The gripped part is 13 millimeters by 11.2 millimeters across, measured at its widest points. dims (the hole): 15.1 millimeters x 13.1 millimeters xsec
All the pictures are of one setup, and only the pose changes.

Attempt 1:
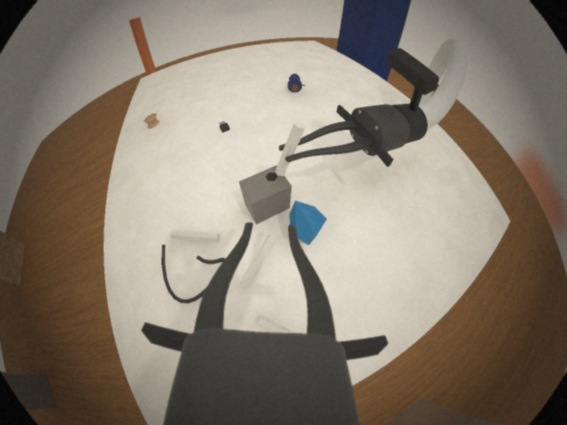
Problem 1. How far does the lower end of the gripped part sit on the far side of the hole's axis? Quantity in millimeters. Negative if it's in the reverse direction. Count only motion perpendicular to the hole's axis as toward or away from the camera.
5
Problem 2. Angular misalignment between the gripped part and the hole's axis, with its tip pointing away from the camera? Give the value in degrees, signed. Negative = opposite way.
-4
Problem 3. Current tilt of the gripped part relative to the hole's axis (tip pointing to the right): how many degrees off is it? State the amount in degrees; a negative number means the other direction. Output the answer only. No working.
-15
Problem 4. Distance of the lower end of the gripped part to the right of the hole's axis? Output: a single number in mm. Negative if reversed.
11
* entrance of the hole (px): (271, 176)

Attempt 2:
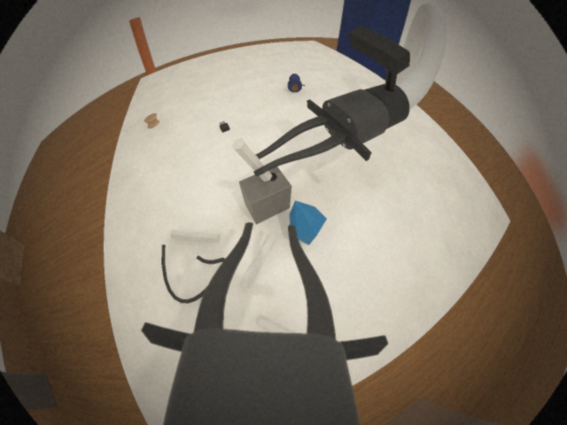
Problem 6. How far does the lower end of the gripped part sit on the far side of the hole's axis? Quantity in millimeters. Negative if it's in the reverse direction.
-3
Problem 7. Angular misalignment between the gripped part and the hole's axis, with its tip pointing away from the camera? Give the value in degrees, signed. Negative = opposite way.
10
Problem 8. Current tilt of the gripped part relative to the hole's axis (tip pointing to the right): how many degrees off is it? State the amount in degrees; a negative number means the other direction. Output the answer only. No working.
19
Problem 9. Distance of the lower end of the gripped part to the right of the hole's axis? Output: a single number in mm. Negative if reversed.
-5
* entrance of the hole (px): (271, 176)

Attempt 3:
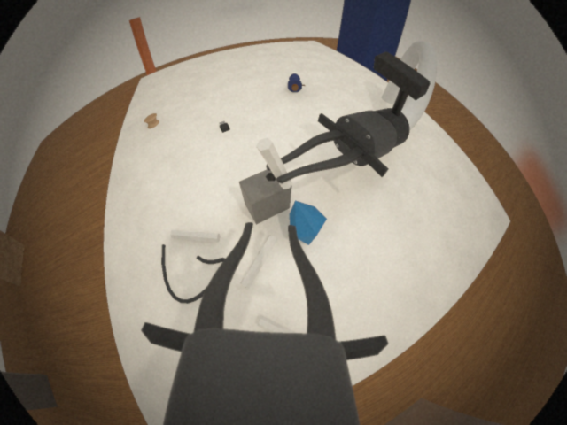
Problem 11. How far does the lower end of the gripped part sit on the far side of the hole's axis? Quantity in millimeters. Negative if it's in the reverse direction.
-25
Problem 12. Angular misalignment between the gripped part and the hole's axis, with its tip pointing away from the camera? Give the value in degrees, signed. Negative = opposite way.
10
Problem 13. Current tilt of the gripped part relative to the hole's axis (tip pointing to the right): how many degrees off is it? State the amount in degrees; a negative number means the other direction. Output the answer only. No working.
16
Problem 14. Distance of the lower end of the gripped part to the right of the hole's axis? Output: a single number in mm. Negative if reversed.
16
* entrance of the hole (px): (271, 176)

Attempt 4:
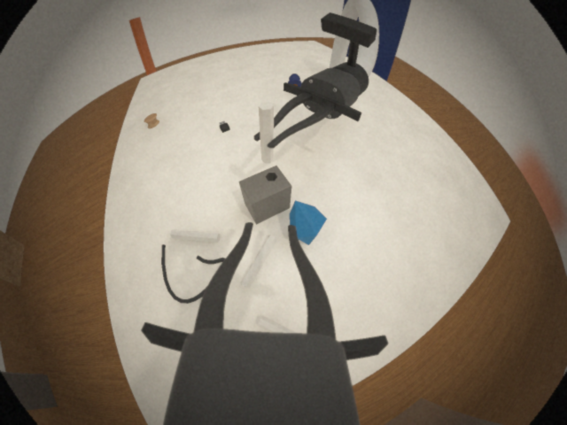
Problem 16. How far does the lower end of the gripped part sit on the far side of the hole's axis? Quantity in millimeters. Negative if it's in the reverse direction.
3
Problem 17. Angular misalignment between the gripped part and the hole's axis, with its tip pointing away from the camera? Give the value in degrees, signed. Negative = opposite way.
2
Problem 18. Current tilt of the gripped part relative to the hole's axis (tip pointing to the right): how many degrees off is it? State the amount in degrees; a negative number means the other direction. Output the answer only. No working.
-1
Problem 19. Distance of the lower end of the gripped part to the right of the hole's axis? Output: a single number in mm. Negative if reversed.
-4
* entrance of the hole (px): (271, 176)

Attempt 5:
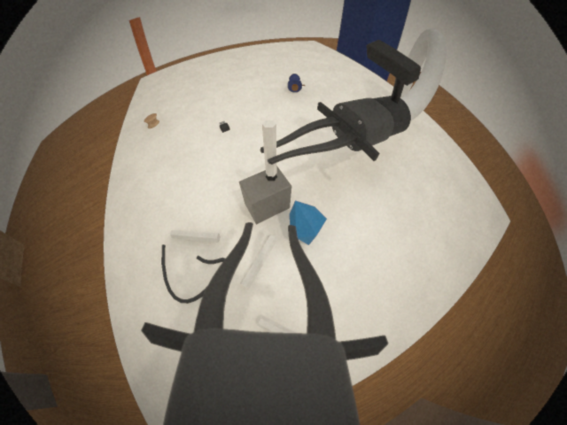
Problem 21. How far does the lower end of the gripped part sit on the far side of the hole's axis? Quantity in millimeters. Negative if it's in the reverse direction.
0
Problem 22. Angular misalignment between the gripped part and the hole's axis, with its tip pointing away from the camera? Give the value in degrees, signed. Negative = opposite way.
0
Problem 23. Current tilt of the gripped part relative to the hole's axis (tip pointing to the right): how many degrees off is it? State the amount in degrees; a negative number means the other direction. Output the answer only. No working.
0
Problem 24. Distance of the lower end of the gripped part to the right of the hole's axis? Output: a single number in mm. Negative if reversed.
0
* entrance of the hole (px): (271, 176)

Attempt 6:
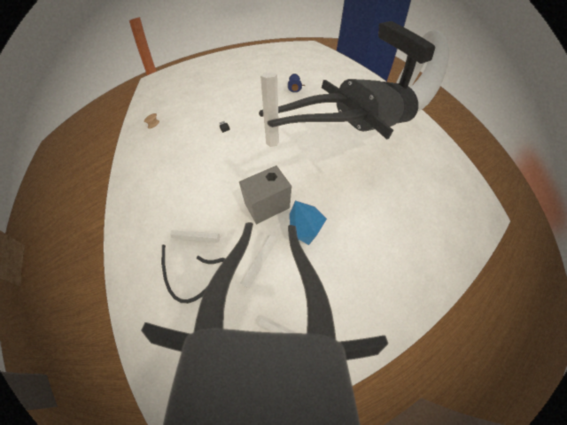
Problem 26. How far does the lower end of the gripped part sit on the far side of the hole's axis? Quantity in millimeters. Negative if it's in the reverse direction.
-2
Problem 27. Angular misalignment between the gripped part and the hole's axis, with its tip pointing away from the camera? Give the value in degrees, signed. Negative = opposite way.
-2
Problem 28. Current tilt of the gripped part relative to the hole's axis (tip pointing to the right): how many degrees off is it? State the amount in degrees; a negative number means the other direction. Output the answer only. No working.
1
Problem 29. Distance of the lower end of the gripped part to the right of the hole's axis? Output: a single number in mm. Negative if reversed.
3
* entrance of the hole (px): (271, 176)

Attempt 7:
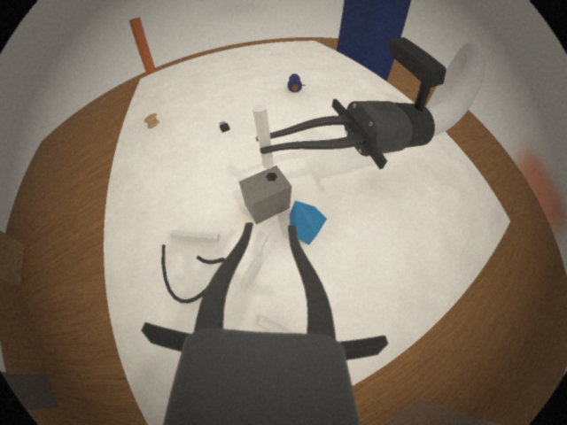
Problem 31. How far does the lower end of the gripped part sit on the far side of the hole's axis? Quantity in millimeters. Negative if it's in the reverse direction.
-2
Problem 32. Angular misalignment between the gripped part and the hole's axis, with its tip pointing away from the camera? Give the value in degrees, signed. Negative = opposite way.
-4
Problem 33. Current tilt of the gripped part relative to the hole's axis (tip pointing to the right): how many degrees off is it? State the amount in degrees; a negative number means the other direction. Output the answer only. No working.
4
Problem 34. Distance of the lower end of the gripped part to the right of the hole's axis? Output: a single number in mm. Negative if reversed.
-3
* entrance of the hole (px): (271, 176)

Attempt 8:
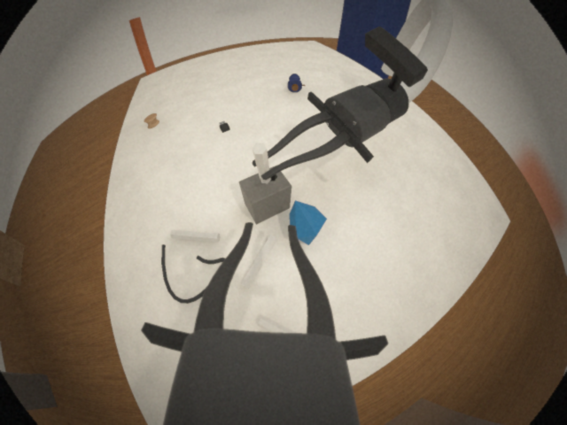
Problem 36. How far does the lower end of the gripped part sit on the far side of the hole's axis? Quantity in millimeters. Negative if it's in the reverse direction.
-4
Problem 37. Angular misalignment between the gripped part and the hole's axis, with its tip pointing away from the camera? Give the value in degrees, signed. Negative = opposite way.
16
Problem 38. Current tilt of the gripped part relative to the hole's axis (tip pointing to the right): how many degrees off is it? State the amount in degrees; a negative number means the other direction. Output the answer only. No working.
2
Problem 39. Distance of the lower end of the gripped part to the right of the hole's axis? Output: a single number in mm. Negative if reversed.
-7
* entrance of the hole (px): (271, 176)
